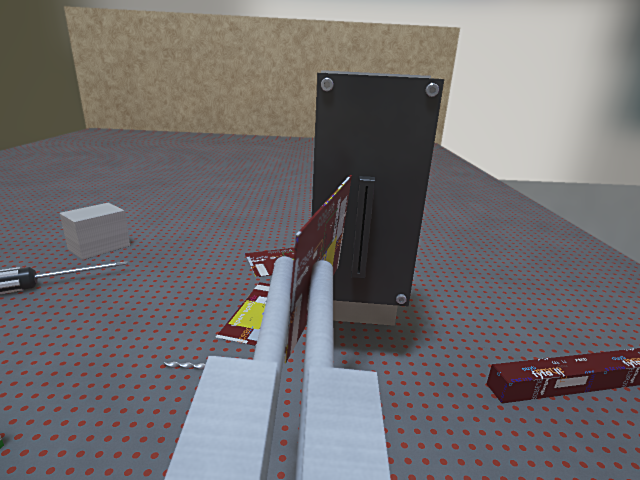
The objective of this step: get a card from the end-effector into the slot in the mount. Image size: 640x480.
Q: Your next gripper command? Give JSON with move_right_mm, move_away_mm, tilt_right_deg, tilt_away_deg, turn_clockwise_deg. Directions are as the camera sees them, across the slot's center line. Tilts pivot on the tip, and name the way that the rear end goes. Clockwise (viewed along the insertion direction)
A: {"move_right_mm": 10.4, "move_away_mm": 9.8, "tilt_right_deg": 12, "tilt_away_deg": 1, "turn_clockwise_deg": -4}
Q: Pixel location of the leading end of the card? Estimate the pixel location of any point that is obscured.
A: (343, 223)
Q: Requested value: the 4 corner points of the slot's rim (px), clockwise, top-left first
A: (365, 188), (367, 188), (359, 271), (357, 271)
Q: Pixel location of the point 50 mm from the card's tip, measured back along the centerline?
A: (318, 261)
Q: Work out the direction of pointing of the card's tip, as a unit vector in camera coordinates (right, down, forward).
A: [0.27, -0.37, 0.89]
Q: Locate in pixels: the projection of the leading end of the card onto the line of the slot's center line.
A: (363, 239)
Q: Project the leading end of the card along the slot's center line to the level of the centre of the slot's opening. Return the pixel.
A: (344, 216)
